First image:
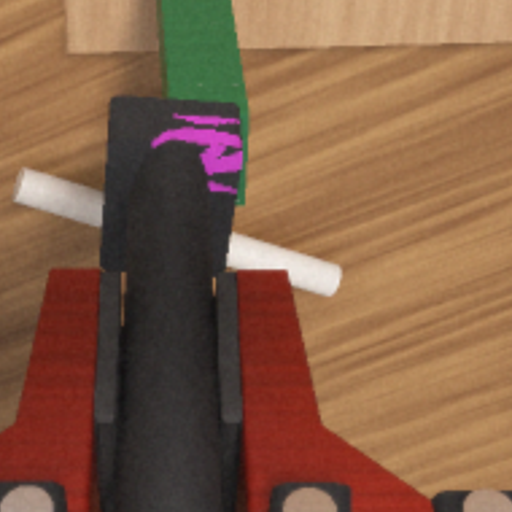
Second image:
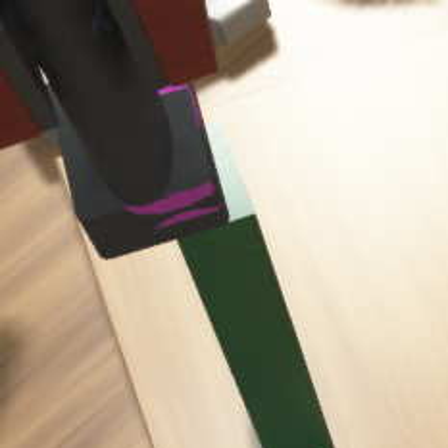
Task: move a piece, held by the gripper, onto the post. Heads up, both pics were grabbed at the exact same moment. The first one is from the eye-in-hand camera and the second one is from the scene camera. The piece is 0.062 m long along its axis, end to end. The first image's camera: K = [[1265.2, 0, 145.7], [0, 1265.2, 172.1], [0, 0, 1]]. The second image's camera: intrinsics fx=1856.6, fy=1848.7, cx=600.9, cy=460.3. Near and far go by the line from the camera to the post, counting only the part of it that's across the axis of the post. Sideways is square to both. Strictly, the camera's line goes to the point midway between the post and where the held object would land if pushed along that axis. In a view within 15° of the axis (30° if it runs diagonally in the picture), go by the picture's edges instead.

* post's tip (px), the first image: (208, 162)
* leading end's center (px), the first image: (168, 164)
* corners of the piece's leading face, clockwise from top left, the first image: (110, 93), (240, 101), (222, 230), (101, 223)
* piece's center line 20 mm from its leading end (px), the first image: (168, 276)
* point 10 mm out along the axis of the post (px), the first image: (214, 213)
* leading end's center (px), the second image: (149, 174)
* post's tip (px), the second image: (198, 178)
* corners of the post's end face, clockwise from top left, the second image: (142, 145), (219, 119), (255, 212), (176, 239)
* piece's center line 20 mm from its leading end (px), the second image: (96, 69)
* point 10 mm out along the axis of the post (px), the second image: (179, 127)
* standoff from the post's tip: 2 mm
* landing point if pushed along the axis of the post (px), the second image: (153, 184)
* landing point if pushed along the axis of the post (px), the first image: (167, 154)
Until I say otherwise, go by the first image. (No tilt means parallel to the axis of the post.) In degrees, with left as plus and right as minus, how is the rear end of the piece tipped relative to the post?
+3°
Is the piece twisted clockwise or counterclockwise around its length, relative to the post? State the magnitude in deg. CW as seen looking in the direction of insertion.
5° clockwise
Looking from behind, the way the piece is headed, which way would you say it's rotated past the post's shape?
Clockwise.
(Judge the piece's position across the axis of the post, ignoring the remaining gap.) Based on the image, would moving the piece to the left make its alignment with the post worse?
Yes
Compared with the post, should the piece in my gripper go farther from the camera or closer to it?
It should go farther from the camera.
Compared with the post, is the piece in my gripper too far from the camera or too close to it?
It's too close to the camera.
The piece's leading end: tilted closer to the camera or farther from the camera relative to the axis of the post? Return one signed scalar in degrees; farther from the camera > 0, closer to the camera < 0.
0
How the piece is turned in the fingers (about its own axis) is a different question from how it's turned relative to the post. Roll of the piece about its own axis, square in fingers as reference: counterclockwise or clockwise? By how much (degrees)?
5° clockwise
